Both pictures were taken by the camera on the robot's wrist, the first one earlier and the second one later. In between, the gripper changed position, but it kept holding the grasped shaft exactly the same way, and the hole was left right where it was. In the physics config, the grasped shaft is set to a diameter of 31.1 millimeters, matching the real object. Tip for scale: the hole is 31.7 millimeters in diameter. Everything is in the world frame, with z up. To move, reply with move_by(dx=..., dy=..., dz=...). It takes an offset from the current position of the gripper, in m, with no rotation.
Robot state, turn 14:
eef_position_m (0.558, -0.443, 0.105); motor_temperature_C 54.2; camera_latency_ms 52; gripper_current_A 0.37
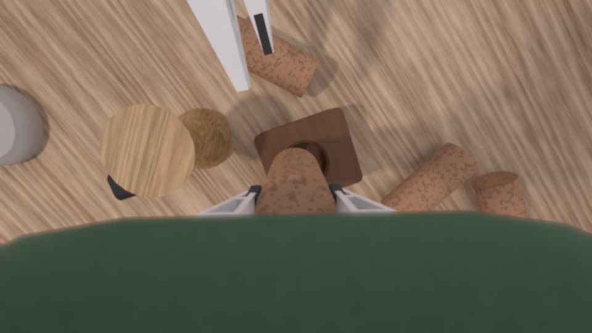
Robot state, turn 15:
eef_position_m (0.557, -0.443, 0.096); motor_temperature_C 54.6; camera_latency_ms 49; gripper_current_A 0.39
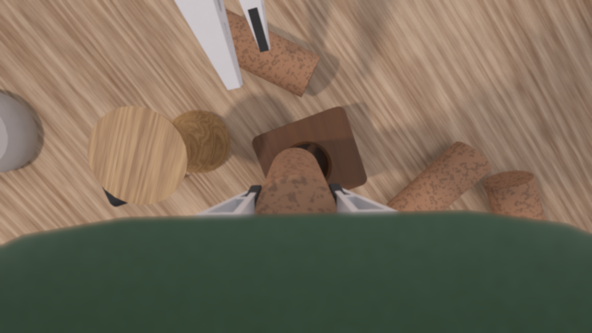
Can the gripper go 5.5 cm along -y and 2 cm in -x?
move_by(dx=-0.020, dy=-0.055, dz=0.000)
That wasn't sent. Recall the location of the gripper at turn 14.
(0.558, -0.443, 0.105)
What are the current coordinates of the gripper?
(0.557, -0.443, 0.096)
